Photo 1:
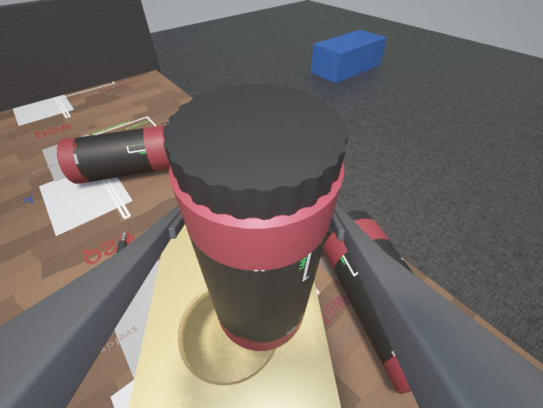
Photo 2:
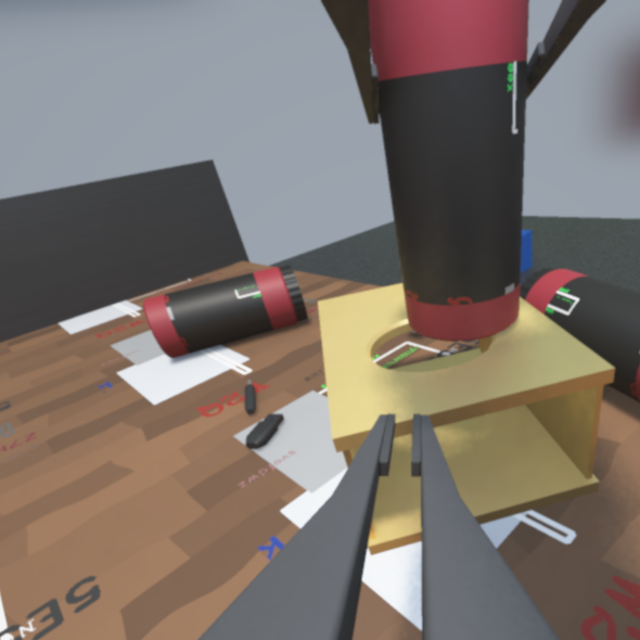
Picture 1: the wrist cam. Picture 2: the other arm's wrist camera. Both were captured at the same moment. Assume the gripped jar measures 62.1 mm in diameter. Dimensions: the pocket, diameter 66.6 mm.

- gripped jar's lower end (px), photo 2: [462, 317]
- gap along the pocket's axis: 3 mm
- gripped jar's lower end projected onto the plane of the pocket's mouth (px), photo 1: [261, 306]
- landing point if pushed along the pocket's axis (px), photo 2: [463, 322]

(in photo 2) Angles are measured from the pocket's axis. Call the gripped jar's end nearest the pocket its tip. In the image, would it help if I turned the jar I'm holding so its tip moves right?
Yes

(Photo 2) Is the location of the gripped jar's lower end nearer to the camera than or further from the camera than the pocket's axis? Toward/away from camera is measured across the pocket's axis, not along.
further

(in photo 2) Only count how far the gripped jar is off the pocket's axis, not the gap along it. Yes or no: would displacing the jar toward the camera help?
Yes
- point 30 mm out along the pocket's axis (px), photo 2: [422, 284]
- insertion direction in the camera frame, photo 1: [0.01, 0.69, 0.73]
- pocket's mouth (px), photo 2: [430, 339]
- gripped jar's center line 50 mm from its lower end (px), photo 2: [457, 222]
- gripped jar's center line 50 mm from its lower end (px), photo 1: [260, 270]
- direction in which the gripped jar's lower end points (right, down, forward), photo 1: [-0.02, 0.66, 0.75]
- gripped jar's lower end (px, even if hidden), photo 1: [261, 304]
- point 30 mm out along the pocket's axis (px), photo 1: [224, 307]

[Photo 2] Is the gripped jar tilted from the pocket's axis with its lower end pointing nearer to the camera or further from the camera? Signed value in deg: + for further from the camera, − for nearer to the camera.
2

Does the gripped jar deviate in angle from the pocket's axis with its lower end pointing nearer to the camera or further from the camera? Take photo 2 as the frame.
further
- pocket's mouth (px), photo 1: [229, 325]

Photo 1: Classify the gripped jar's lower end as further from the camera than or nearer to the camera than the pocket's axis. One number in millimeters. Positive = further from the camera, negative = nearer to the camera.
8

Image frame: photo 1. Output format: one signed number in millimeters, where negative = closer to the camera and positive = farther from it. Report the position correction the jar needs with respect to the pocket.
-8

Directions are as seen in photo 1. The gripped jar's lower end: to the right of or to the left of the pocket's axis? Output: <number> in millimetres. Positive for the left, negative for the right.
-24

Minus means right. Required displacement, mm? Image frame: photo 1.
24 mm
